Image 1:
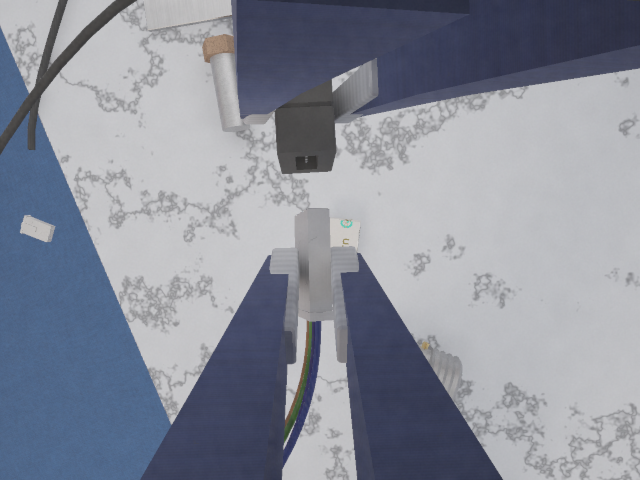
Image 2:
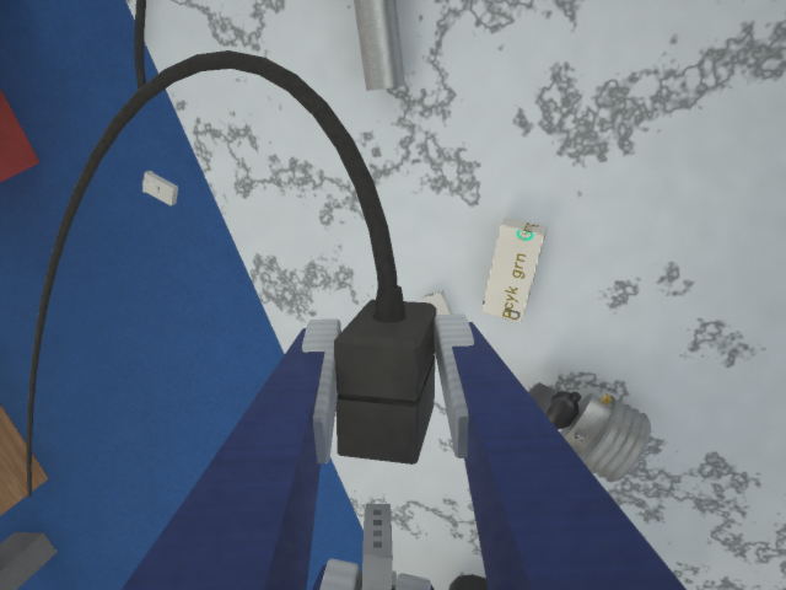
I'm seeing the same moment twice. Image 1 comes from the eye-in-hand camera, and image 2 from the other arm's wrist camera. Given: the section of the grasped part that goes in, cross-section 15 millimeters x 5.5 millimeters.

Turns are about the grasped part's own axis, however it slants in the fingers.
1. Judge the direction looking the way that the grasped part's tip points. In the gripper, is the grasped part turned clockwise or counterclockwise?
clockwise
